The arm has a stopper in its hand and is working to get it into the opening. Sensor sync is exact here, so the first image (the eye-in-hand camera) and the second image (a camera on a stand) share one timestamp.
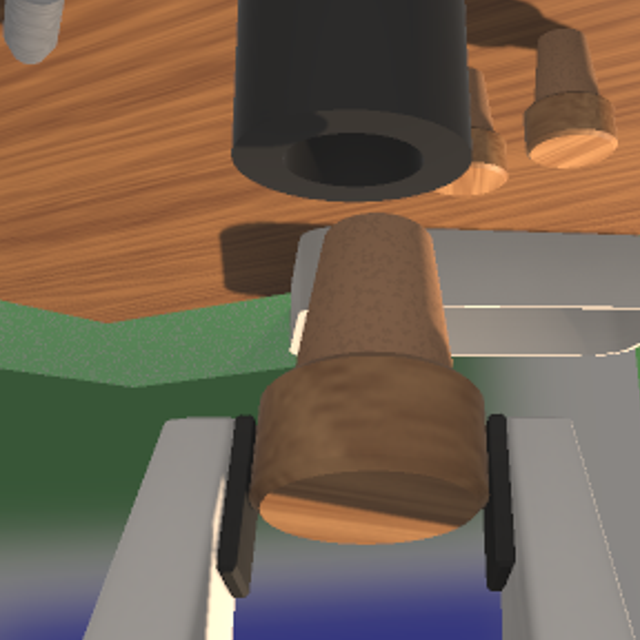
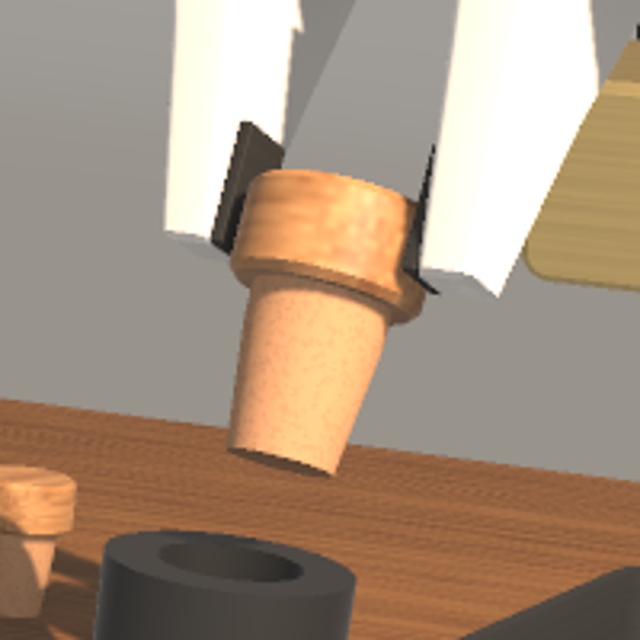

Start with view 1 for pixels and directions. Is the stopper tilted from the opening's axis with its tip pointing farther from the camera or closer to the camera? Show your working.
If it were straight, the stopper would be seen about 73° from end-on
It's seen about 54° from end-on
Its back end leans 73 - 54 = 19° closer to the camera, so its tip points farther from the camera
Final answer: farther
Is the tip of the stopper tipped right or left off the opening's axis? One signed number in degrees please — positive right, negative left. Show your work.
Tip at [378, 245]
20 mm back along its center line: [373, 412]
If it were straight, that would be at [380, 429]
The difference has a component of 7.6 px left
At about 10.0 px/mm, that's 7.6 / 10.0 = 0.8 mm
Its back end leans asin(0.8 / 20) = 2° that way, so its tip points right
Final answer: 2
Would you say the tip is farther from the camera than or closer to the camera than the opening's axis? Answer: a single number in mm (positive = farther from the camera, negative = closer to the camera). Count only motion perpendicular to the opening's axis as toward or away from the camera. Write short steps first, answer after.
View 1: tip at [378, 245], opening at [354, 161]
View 2: tip at [279, 462], opening at [230, 561]
Let g be the gap along the axis, d the offset away from view 1's camera, and s the offset to the right in view 1
s ≈ 2.7 mm
In view 1 it looks 9.3 mm out along the axis: 0.92 g + 0.38 d - 0.01 s = 9.3
In view 2 it looks 11.4 mm out along the axis: 0.97 g - 0.2 d - 0.11 s = 11.4
Solving: g = 11.4 mm, d = -3.1 mm
Final answer: -3.1
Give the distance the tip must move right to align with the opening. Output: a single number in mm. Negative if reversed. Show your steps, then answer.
Tip at [378, 245], opening at [354, 161]
Gap along the axis ≈ 11.4 mm
Pushed straight in, it lands at [377, 151]
Its miss has a component of 22.9 px right
Scale that way ≈ 8.64 px/mm
Offset = 22.9 / 8.64 = 2.7 mm
Final answer: -2.7
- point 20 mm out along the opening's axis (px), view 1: [354, 328]
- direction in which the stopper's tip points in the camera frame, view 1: [-0.05, -0.80, 0.60]
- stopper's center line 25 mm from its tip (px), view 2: [337, 242]
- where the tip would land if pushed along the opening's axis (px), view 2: [265, 563]
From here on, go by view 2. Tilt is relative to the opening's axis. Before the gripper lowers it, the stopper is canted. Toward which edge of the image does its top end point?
Right
